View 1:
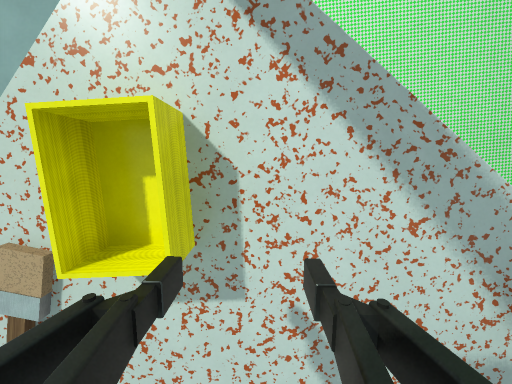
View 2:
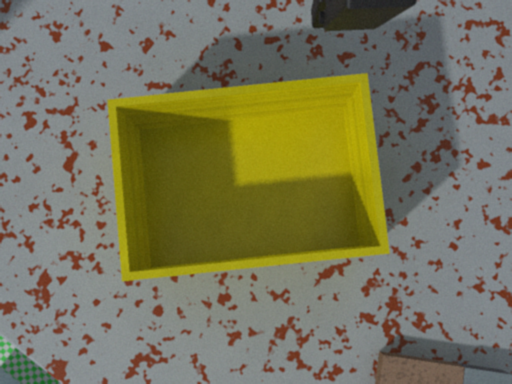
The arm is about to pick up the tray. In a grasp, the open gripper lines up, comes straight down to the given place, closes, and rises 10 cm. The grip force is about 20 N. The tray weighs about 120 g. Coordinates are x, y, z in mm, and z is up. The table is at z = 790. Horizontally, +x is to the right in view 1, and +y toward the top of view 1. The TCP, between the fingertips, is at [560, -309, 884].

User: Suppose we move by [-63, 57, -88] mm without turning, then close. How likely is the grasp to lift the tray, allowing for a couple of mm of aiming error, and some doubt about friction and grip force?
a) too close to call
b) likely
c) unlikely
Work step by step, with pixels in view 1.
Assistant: Open fingertips: [145, 168] and [220, 168]
Their height above the table: 6 mm
Way in: clear.
The fingers overlap it by 54 mm from their tips.
Width at the pads: 4 mm
Once gripped, the pads press on it head-on.
Weight: about 120 g
Center of mass: [130, 186], 45 mm horizontally from the middle of where it's gripped
The pads can hold that.
Answer: b

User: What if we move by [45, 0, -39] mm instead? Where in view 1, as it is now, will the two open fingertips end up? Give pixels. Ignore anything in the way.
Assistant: [259, 247] and [354, 248]

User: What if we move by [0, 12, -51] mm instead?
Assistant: [203, 226] and [292, 227]

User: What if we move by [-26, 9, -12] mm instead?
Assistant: [147, 249] and [258, 250]

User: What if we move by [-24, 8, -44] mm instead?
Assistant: [171, 233] and [262, 234]

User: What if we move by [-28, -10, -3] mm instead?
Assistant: [140, 283] and [256, 285]

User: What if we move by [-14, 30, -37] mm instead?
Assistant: [179, 208] and [275, 209]
